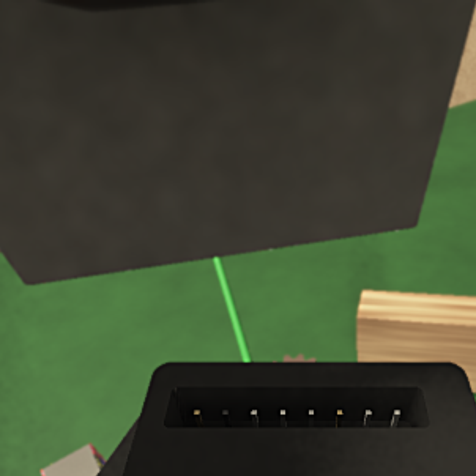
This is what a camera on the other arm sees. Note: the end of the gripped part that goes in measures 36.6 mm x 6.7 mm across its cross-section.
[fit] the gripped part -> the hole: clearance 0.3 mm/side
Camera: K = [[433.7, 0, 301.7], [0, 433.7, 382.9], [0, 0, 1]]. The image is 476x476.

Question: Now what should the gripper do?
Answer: Swing the gripped part's tail end 6.9 degrees away from the camera, pivoting on its leading end. Twist it 12.8 degrees clockwise, as seen from its tail end. Move the gripped part 6 mm right and 1 mm toward the camera. Then slide it straight in.
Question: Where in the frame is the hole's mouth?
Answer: (296, 406)
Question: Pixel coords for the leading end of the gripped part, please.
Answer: (227, 234)
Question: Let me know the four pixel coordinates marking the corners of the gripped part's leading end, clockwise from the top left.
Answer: (32, 239), (395, 189), (418, 229), (24, 288)
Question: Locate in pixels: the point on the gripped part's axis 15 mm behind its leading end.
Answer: (196, 49)
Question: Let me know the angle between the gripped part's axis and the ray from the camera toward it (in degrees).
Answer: 52.2 degrees
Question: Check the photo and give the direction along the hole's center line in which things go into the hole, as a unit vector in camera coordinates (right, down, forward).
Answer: [0.00, 0.64, 0.77]
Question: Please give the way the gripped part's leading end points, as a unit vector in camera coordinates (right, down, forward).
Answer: [0.00, 0.54, 0.84]
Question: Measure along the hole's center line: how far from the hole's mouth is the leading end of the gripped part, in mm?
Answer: 27 mm
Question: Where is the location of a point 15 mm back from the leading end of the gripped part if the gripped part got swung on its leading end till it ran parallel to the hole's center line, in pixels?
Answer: (199, 40)
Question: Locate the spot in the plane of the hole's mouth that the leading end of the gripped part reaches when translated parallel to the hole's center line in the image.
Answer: (252, 403)
